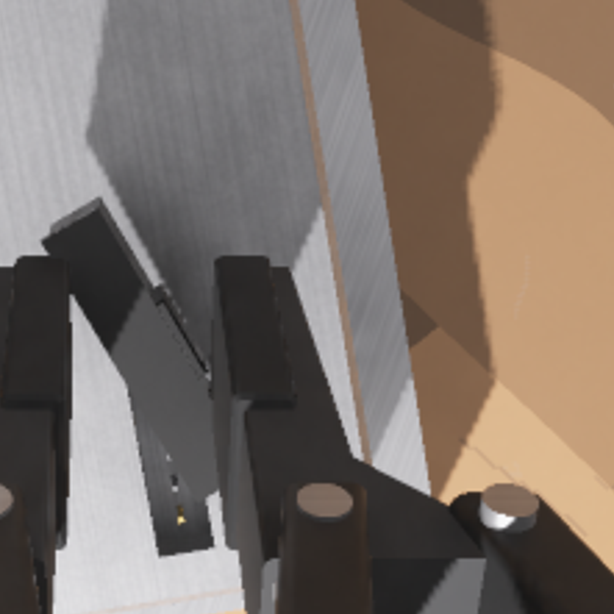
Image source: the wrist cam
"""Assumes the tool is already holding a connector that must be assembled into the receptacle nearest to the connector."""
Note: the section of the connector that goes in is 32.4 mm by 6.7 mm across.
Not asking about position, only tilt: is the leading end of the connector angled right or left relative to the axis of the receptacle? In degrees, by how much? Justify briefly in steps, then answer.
Leading end at (144, 325)
10 mm back along its center line: (146, 343)
If it were straight, that would be at (145, 341)
The difference has a component of 1.5 px right
At about 8.83 px/mm, that's 1.5 / 8.83 = 0.2 mm
Its tail end leans asin(0.2 / 10) = 1° that way, so its leading end points left
Answer: 1° left

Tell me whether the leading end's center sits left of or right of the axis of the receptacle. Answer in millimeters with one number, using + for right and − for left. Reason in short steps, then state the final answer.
Leading end at (144, 325), receptacle at (164, 428)
Gap along the axis ≈ 5.6 mm
Pushed straight in, it lands at (144, 317)
Its miss has a component of 20.4 px left
Scale that way ≈ 8.05 px/mm
Offset = 20.4 / 8.05 = 2.5 mm
Answer: -2.5

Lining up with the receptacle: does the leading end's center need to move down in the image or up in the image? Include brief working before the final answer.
Leading end at (144, 325), receptacle at (164, 428)
Gap along the axis ≈ 5.6 mm
Pushed straight in, it lands at (144, 317)
Its miss has a component of 111.3 px up in the image
Scale that way ≈ 7.87 px/mm
Offset = 111.3 / 7.87 = 14.1 mm
Answer: Down

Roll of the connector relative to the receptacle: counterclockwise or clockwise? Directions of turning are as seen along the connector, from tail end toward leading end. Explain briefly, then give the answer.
Across its leading end, its midline runs from (120, 339) to (168, 311)
Matched to the receptacle, that would run from (117, 330) to (172, 320)
So it's rolled about 20° counterclockwise
Answer: Counterclockwise

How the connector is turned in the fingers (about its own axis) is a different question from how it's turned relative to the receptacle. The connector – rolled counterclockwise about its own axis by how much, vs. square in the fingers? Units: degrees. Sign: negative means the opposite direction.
30

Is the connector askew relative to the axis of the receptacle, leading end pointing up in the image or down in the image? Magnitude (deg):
1° up
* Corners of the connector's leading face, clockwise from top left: (51, 223), (100, 195), (235, 424), (187, 451)
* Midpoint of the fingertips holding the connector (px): (141, 327)
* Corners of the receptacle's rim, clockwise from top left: (111, 305), (170, 295), (215, 548), (158, 557)
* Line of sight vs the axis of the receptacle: 15°
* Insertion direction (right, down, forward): [0.02, -0.16, 0.99]
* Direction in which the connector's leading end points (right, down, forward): [0.00, -0.18, 0.98]
